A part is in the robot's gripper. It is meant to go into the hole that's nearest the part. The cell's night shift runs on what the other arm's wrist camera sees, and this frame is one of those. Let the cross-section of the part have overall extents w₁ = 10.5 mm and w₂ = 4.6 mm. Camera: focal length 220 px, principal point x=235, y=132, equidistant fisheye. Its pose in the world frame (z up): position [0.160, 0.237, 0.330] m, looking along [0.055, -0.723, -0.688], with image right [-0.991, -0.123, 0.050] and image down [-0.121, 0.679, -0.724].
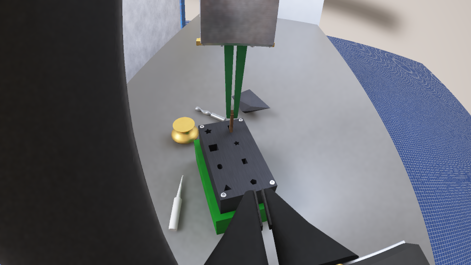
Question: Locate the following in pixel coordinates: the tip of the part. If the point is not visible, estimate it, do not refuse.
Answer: x=230, y=130
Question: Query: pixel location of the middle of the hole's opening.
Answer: x=229, y=127
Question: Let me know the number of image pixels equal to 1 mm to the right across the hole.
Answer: 0.6
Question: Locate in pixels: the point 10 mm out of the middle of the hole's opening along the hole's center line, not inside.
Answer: x=230, y=122
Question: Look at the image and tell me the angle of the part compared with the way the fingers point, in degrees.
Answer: 6.3°
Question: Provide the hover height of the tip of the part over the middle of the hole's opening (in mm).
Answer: 1 mm
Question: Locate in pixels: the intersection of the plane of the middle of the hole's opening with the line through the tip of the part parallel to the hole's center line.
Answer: x=230, y=130
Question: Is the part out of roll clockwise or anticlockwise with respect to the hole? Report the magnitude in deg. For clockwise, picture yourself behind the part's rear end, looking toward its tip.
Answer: Can't tell exactly from this view: somewhere between 37.0° clockwise and 15.0° anticlockwise. I'd look again from closer, or from another side.
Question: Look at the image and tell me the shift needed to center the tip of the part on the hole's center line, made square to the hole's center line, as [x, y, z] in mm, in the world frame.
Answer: [2.7, -6.3, 0.0]
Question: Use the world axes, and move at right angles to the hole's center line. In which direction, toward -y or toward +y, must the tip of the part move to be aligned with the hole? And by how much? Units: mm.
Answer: Unclear from this view: somewhere between 11 mm -y and 0 mm. A closer look or another angle would help.
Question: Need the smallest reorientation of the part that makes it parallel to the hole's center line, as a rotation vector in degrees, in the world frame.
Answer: [5, 1, 0]
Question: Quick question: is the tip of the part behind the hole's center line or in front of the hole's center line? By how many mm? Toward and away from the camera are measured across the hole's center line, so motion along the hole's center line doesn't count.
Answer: Hard to tell from this view: probably between 14 mm in front and 3 mm in front. I'd look again from closer, or from another side.
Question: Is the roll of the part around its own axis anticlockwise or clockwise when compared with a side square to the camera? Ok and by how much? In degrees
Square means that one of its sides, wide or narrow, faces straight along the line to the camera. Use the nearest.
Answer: Can't tell exactly from this view: probably between 8.0° clockwise and 45.0° anticlockwise. I'd look again from closer, or from another side.
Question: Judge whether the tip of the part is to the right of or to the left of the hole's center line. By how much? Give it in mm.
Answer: right, 2 mm
